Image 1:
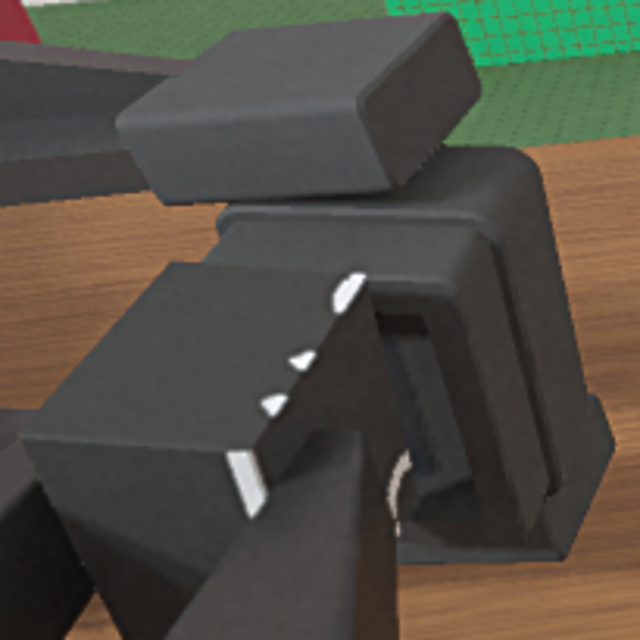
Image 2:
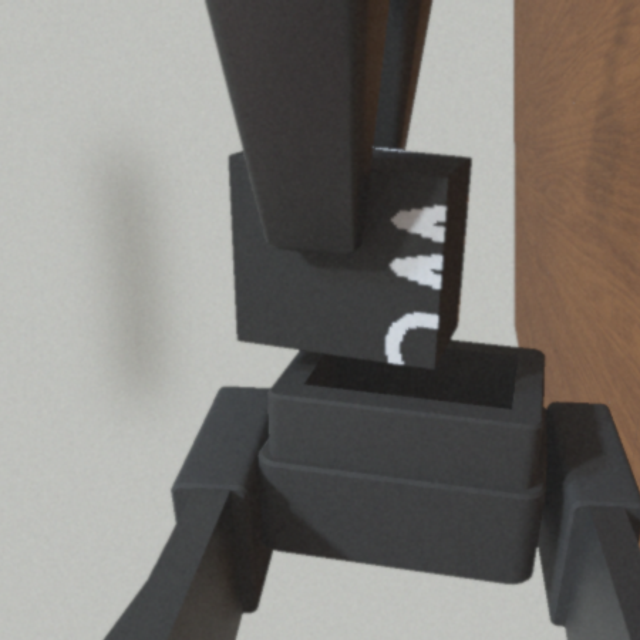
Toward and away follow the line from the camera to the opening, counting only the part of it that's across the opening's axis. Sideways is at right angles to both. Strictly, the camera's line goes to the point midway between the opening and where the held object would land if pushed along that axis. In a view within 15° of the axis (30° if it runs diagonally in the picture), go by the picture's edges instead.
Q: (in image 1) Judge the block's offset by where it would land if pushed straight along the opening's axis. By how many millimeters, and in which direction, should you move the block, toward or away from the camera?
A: 6 mm away from the camera

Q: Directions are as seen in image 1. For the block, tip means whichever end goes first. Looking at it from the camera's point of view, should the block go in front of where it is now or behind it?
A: behind

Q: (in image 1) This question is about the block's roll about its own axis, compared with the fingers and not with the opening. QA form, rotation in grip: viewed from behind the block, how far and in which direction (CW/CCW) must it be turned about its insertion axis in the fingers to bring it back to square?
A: 4° CCW

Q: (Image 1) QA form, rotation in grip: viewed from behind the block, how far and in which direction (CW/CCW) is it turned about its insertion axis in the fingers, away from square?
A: 4° CW

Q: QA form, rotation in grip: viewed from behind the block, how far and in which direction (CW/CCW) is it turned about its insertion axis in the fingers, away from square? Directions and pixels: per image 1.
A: 4° CW

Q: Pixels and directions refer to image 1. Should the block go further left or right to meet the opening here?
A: right

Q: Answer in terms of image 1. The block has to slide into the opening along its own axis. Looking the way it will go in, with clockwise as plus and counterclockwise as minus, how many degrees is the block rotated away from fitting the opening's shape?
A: +4°

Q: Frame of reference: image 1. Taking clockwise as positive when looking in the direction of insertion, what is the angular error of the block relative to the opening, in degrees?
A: 4°
